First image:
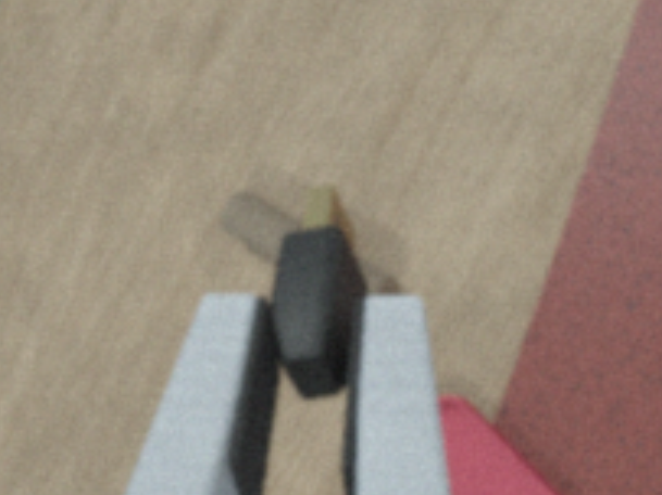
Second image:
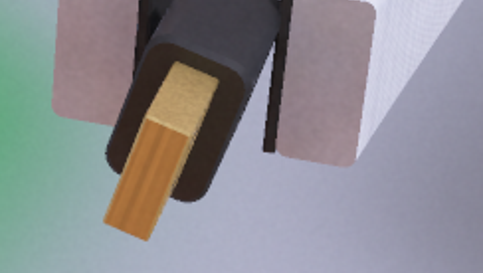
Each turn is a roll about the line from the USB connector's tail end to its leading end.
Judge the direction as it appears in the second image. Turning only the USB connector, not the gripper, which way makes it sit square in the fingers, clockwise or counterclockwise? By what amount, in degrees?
15 degrees counterclockwise
